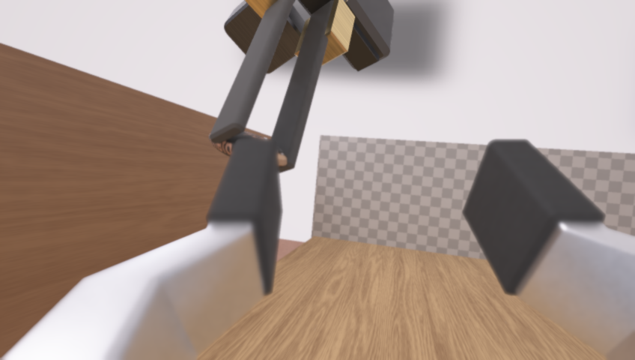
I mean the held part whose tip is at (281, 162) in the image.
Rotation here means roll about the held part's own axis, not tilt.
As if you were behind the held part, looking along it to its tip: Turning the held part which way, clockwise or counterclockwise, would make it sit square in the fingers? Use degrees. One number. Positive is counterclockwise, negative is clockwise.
27
